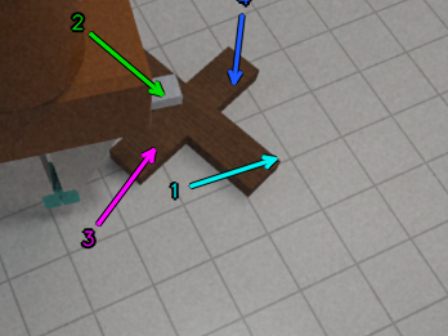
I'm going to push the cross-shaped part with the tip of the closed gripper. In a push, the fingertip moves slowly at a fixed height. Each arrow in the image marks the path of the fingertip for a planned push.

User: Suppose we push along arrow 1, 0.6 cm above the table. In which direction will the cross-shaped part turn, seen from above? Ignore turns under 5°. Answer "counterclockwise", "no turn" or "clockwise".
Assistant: counterclockwise
